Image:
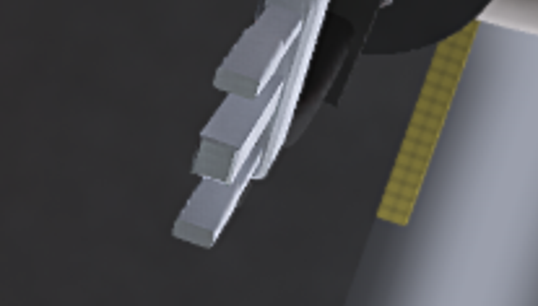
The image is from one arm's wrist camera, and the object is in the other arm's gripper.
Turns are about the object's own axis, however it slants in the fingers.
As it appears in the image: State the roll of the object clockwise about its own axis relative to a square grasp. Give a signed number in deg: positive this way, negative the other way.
-4
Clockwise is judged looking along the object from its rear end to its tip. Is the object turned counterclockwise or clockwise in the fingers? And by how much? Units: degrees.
clockwise, 4°
